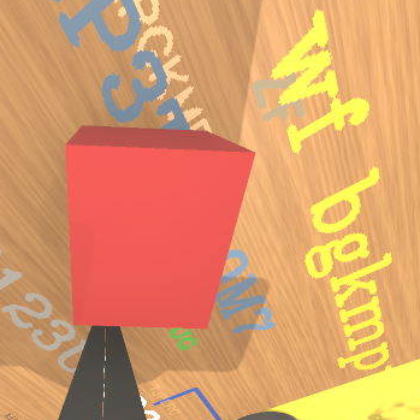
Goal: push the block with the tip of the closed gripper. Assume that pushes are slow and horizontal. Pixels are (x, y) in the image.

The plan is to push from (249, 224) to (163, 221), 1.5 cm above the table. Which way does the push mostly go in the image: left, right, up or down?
left

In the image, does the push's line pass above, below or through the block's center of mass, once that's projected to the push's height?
Through it

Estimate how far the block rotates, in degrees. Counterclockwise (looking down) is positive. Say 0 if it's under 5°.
0
